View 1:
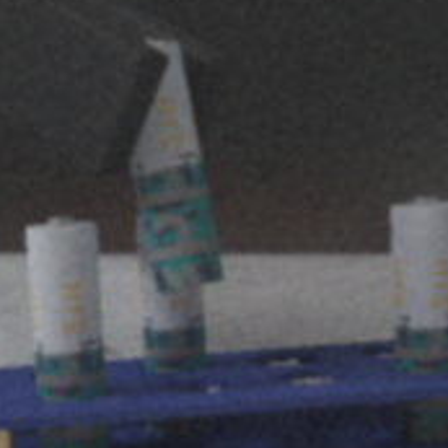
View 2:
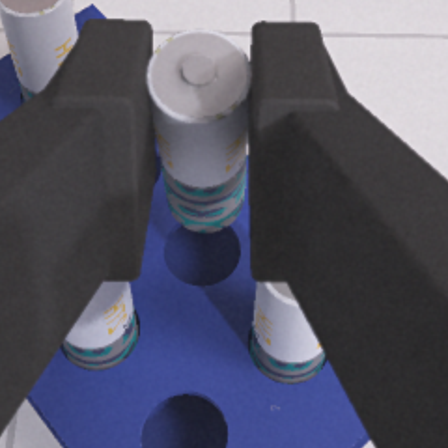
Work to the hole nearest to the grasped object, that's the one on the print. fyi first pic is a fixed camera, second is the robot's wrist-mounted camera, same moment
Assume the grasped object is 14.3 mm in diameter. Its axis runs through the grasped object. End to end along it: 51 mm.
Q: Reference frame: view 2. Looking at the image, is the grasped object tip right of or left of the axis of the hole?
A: right
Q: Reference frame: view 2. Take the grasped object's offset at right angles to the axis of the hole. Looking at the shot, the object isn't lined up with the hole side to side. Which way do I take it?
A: Left
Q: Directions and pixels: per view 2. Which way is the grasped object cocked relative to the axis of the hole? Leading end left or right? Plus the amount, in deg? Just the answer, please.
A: right, 1 degree
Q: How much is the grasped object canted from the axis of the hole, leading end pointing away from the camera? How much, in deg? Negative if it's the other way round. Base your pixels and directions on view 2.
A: 10
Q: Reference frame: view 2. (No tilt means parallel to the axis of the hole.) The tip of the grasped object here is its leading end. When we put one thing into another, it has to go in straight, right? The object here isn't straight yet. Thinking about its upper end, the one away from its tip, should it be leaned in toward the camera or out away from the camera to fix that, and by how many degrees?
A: Out away from the camera, 10 degrees.
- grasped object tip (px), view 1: (190, 287)
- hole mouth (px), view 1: (193, 385)
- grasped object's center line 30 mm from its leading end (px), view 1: (162, 145)
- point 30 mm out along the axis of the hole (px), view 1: (187, 242)
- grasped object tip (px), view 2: (205, 195)
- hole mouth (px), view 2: (202, 250)
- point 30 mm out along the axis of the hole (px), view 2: (200, 174)
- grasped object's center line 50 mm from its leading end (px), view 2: (199, 73)
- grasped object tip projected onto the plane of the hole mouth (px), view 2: (206, 246)
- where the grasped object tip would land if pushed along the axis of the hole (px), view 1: (195, 386)
